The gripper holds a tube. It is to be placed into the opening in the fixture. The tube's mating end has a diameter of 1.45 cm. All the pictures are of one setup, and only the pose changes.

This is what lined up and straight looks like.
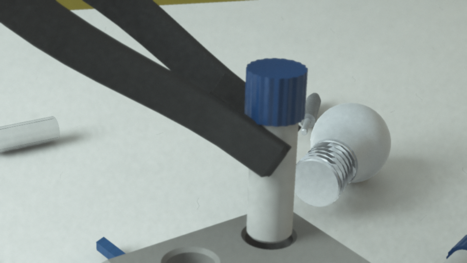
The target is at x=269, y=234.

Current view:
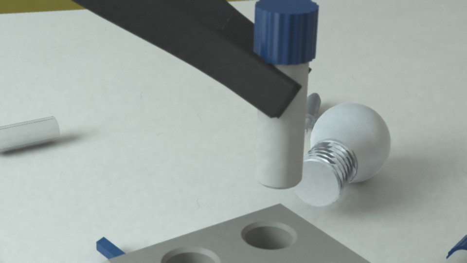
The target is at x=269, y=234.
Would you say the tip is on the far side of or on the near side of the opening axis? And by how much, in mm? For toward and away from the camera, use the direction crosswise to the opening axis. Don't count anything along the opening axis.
near side, 0.4 mm
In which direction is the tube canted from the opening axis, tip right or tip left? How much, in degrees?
0°
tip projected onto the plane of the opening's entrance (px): x=275, y=236
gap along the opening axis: 20.0 mm

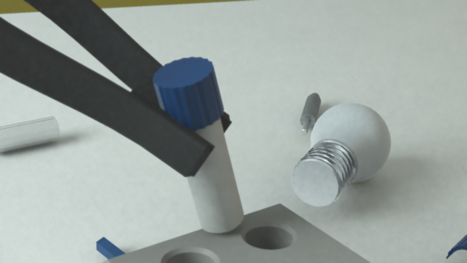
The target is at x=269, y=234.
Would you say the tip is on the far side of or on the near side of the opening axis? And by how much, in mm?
far side, 4.0 mm
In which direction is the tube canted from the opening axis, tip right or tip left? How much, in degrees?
right, 13°
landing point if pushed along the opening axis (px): x=222, y=226
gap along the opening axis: 2.2 mm

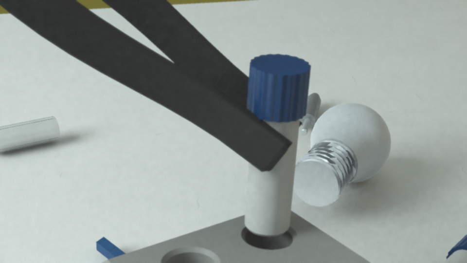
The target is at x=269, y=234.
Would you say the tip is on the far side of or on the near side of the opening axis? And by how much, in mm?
far side, 3.5 mm
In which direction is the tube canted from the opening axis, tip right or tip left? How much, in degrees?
left, 2°
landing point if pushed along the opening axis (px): x=266, y=229
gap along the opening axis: 1.1 mm

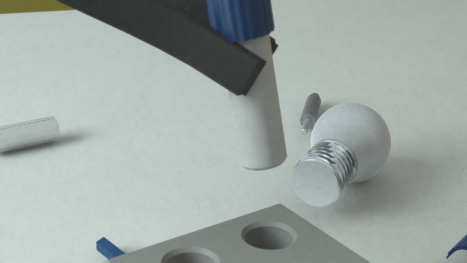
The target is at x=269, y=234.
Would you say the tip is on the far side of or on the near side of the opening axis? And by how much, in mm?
near side, 2.3 mm
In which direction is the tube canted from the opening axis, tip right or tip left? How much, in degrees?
right, 11°
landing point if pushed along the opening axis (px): x=260, y=238
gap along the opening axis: 26.8 mm

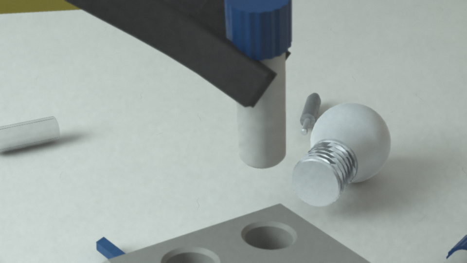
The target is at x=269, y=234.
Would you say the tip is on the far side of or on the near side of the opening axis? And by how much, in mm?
far side, 0.8 mm
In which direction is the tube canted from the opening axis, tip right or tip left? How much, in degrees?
right, 3°
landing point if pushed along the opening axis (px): x=259, y=233
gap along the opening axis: 27.5 mm
